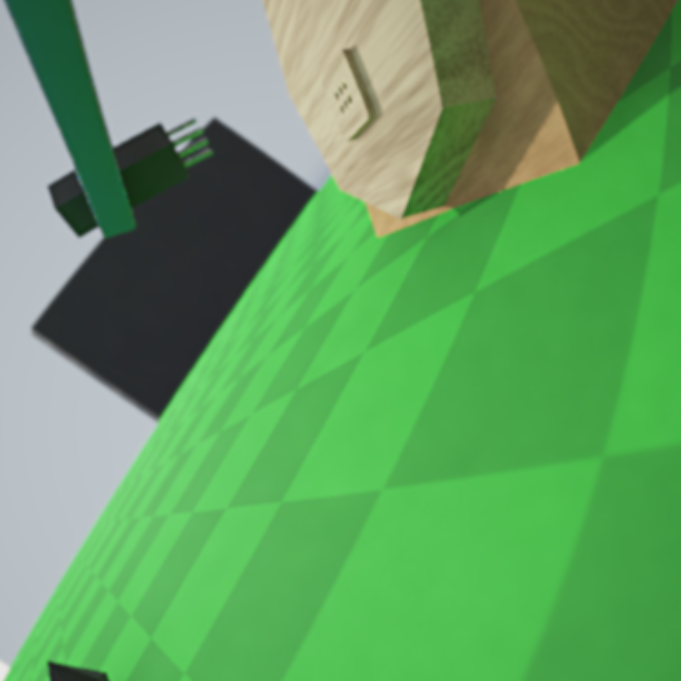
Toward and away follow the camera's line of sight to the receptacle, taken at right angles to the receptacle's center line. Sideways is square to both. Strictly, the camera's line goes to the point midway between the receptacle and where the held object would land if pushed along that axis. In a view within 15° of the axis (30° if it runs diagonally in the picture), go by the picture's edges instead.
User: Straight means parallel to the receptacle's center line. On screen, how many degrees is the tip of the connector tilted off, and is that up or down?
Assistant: 9°, up
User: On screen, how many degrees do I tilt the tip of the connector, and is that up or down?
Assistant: 9°, down
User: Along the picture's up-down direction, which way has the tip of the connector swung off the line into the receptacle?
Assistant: Upward
